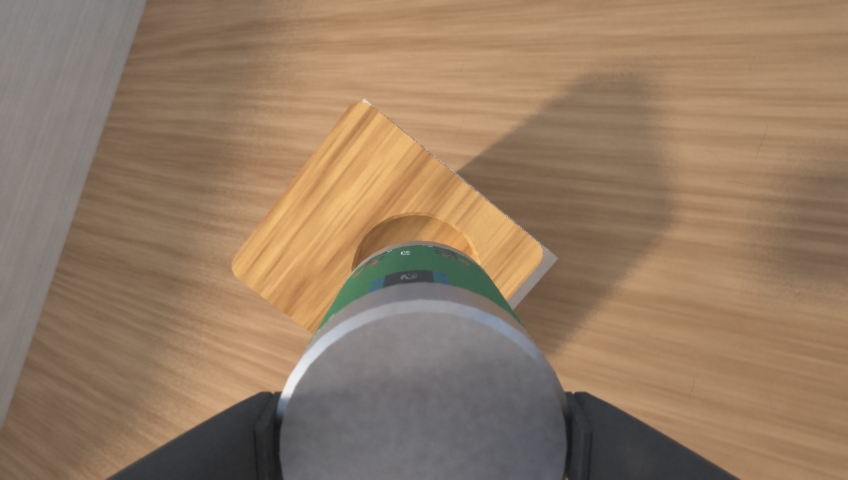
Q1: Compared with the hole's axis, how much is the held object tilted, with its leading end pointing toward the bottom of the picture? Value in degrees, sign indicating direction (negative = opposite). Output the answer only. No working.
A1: 3
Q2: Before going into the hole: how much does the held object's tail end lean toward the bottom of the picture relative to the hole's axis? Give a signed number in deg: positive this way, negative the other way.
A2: -3
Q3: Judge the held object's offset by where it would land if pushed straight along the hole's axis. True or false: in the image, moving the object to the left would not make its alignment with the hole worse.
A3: True
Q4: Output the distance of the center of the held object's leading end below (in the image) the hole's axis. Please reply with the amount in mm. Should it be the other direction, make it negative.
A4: -3.3
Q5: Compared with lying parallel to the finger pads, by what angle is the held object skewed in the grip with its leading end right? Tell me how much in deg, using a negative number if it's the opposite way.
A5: -1
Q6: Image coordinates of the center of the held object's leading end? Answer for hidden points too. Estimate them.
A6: [419, 323]
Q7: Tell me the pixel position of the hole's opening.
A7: [416, 276]
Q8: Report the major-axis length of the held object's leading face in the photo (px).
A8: 158
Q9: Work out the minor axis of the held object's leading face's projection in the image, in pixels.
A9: 152
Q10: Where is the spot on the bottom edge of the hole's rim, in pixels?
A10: [416, 334]
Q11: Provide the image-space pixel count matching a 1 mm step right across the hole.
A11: 1.9
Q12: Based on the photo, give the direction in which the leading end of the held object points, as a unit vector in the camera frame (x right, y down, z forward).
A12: [-0.02, -0.14, 0.99]
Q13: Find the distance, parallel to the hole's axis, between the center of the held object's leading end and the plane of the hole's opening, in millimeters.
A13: Unclear from nearly end-on: roughly 67 to 96 mm. A look from the side would help.
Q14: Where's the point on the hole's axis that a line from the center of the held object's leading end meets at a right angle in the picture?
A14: [414, 331]
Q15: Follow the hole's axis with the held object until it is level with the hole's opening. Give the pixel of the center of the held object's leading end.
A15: [419, 270]
